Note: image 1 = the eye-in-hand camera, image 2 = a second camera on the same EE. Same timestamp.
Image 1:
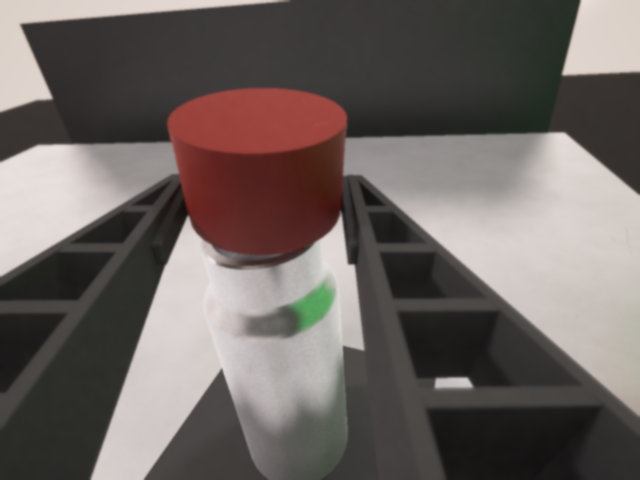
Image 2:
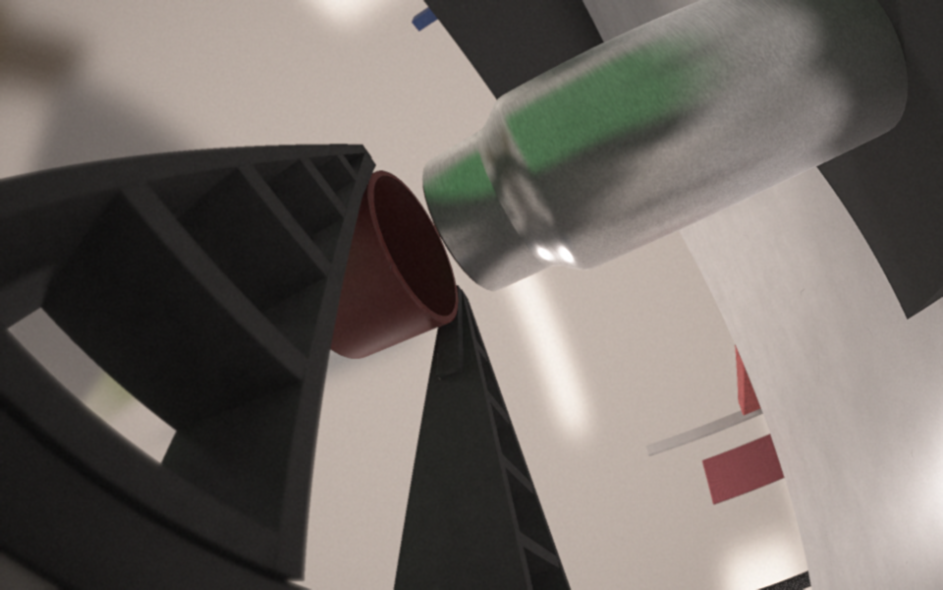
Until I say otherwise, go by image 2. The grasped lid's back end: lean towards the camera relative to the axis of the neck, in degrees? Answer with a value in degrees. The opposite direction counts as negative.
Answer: 7
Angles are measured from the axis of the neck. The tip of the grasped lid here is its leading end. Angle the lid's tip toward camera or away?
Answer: toward
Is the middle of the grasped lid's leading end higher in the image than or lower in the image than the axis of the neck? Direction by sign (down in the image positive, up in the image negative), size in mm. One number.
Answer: -1.2
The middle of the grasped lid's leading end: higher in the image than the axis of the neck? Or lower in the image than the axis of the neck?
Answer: higher
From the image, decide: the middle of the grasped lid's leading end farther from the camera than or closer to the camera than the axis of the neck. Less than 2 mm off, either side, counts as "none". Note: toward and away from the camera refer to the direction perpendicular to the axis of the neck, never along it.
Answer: closer
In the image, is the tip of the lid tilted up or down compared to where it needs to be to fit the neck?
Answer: down
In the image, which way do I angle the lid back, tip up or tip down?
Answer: Tip up
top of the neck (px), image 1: (260, 231)
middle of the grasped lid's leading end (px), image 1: (266, 208)
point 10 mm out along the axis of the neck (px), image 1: (254, 199)
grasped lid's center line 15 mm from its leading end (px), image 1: (262, 153)
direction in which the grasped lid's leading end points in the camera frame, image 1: [-0.02, 0.79, 0.62]
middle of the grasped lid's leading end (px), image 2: (418, 243)
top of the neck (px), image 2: (464, 225)
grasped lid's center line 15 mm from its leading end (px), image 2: (364, 270)
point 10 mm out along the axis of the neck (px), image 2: (429, 243)
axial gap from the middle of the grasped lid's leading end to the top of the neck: 9.7 mm
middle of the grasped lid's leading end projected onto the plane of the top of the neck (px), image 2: (454, 224)
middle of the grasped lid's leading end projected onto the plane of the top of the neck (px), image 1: (272, 239)
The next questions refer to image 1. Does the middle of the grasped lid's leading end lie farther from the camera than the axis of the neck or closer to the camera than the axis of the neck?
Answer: closer
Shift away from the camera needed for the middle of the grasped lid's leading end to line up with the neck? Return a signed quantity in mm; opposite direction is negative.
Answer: 5.5
